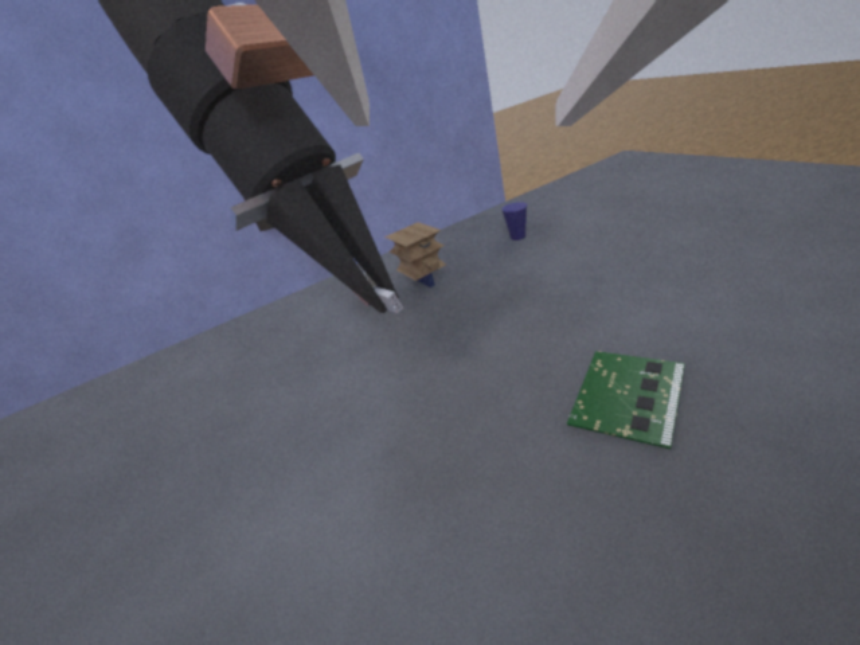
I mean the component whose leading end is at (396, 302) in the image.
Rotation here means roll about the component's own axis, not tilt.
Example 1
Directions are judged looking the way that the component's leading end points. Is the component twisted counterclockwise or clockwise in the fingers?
clockwise
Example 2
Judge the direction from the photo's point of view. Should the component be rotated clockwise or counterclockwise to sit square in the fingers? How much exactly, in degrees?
clockwise, 11°
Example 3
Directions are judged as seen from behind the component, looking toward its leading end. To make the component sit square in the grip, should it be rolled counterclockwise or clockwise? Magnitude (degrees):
counterclockwise, 11°
